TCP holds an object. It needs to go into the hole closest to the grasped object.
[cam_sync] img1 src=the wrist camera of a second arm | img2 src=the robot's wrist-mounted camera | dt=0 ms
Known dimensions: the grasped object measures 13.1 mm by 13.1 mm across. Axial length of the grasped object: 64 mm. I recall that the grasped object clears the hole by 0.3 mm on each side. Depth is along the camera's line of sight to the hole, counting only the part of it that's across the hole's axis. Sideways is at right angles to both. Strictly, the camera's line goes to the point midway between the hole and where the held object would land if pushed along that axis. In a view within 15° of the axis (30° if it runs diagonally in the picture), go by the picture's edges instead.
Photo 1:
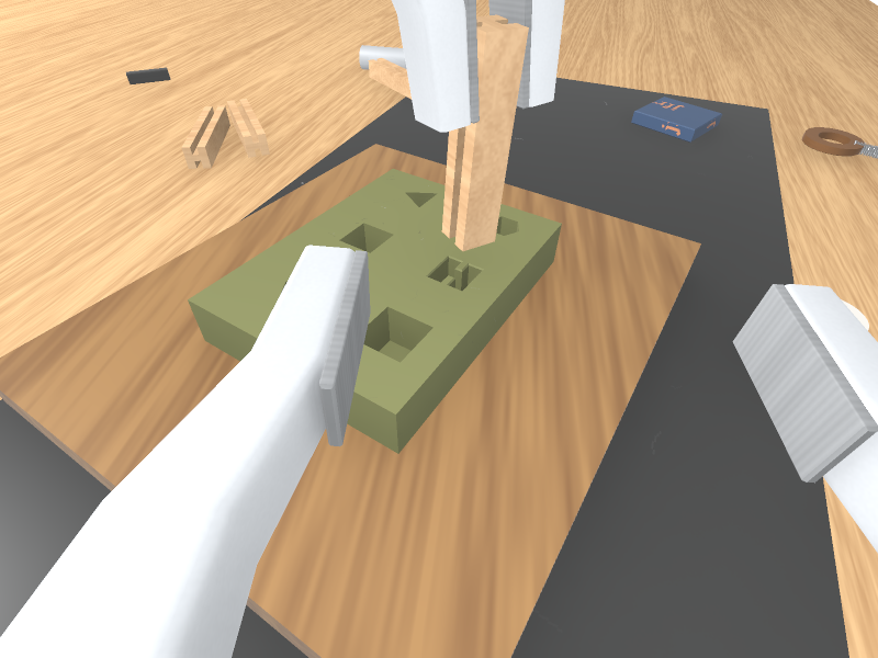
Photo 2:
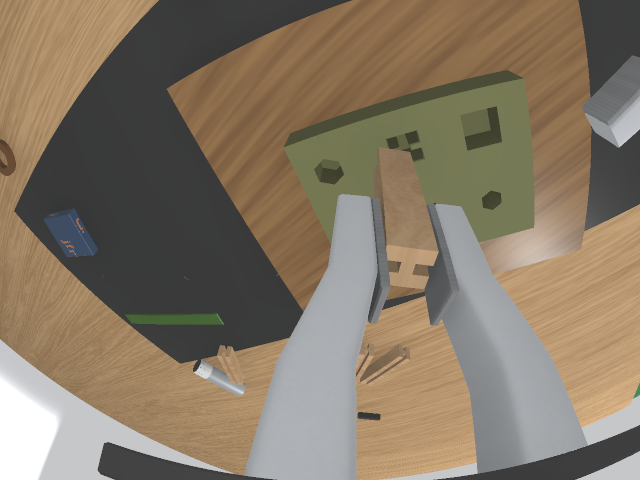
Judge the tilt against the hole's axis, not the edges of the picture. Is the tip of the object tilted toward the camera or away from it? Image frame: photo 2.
away
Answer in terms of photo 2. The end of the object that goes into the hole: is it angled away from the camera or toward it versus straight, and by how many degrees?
Away from the camera, 2°
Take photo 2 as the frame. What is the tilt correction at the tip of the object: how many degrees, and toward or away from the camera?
2° toward the camera
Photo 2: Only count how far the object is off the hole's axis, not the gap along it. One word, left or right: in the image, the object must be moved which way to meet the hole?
right
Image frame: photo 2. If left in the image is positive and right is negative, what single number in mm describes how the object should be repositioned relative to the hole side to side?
-7 mm
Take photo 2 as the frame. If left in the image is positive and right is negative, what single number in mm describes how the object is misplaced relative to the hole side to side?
+7 mm
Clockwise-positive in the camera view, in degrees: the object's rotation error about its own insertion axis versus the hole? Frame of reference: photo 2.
26°
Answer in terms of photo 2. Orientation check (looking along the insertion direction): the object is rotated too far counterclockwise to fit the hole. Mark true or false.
False
